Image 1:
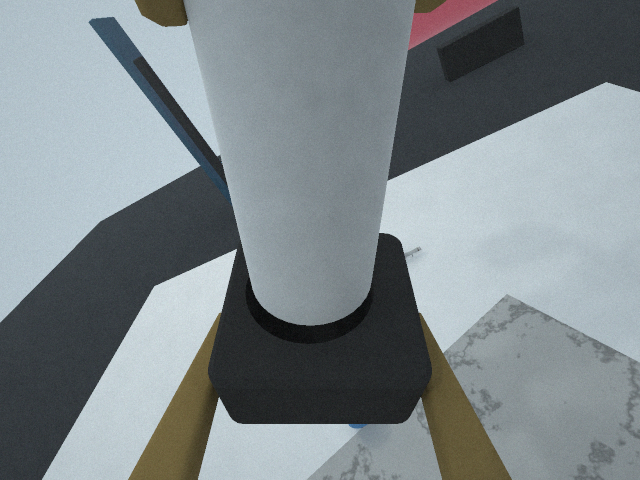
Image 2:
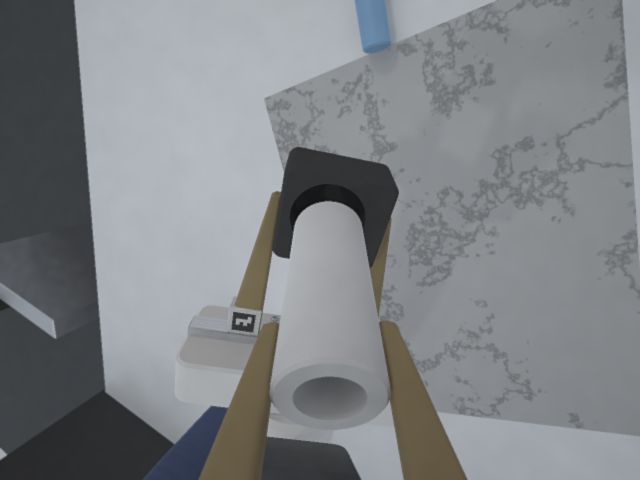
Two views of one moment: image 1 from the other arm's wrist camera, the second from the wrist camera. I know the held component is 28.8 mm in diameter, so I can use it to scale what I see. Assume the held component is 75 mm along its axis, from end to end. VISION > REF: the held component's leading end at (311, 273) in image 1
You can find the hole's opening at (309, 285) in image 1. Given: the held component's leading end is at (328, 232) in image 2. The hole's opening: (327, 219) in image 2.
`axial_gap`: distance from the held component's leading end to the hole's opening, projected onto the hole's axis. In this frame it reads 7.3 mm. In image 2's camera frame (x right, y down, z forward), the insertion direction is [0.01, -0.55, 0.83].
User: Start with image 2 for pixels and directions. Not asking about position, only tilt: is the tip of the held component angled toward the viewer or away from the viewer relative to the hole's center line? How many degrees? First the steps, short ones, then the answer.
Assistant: Tip at (328, 232)
50 mm back along its center line: (329, 320)
If it were straight, that would be at (330, 321)
The difference has a component of 0.8 px toward the viewer
At about 2.35 px/mm, that's 0.8 / 2.35 = 0.3 mm
Its tail end leans asin(0.3 / 50) = 0° that way
Answer: 0°
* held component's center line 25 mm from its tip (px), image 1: (308, 187)
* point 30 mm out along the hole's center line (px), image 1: (306, 191)
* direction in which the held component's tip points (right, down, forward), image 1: [0.01, 0.72, 0.70]
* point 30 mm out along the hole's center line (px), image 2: (328, 260)
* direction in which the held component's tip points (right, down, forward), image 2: [0.02, -0.55, 0.84]
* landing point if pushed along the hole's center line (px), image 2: (328, 223)
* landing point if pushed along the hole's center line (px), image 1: (312, 291)
